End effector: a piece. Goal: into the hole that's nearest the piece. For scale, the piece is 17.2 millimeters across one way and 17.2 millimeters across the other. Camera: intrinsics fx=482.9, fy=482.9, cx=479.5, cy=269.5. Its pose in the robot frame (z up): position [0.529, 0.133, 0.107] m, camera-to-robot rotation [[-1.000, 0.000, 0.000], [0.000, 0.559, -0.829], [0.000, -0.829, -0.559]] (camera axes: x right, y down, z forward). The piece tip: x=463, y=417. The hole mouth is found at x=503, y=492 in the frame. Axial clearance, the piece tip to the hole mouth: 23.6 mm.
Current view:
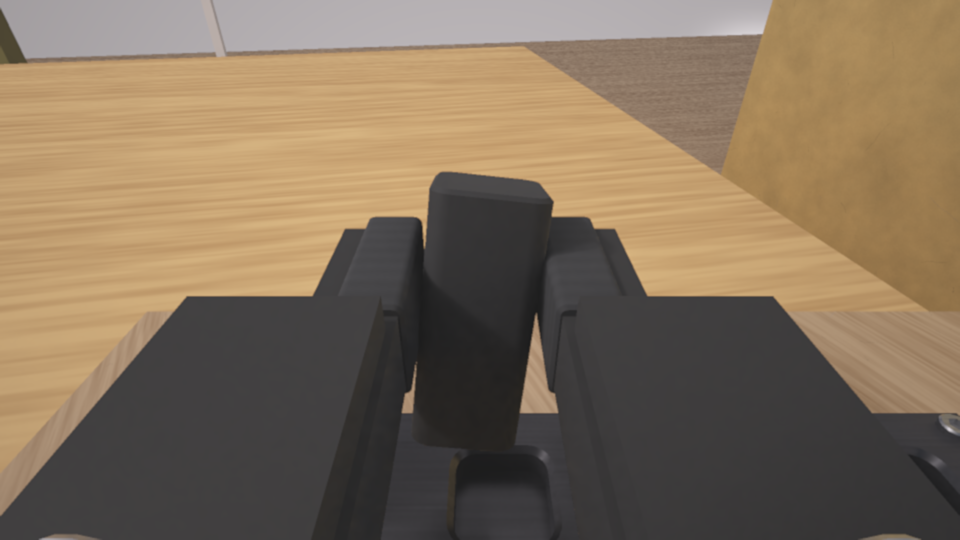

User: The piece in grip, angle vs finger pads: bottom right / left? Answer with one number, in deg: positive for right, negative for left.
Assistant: -6

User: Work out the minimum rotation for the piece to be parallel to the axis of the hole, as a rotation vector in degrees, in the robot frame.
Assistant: [-15, 6, 0]

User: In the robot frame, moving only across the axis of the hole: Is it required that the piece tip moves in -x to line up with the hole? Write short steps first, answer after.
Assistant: Move right ≈ 7.5 mm, along [-1.00, 0.02, 0.00]
Move away from the camera ≈ 0.6 mm, along [-0.02, -1.00, 0.00]
x: 7.5 × -1.0 + 0.6 × -0.02 = -7.5 mm
=> Yes

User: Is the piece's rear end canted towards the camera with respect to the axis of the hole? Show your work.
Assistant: If it were straight, the piece would be seen about 39° from end-on
It's seen about 54° from end-on
Its rear end leans 54 - 39 = 15° away from the camera, so its bottom points towards the camera
=> No

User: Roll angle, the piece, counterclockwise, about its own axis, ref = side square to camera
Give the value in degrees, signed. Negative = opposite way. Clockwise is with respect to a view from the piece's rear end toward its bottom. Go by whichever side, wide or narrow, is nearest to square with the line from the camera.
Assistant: +3

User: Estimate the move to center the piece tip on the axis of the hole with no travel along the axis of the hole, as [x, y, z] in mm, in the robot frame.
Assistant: [-7.5, -0.4, 0.0]

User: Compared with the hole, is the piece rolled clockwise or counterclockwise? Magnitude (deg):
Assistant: 0°

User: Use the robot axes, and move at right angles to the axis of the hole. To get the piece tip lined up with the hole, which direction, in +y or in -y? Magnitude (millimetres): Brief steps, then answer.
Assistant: Move right ≈ 7.5 mm, along [-1.00, 0.02, 0.00]
Move away from the camera ≈ 0.6 mm, along [-0.02, -1.00, 0.00]
y: 7.5 × 0.02 + 0.6 × -1.0 = -0.4 mm
=> 0.4 mm -y

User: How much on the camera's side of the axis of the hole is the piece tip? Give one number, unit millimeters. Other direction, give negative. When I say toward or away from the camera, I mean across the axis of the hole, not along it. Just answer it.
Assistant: +0.6
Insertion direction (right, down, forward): [0.00, 0.83, 0.56]
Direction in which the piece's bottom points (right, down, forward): [-0.11, 0.94, 0.33]
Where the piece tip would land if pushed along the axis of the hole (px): x=466, y=494
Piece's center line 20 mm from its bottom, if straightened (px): x=461, y=331
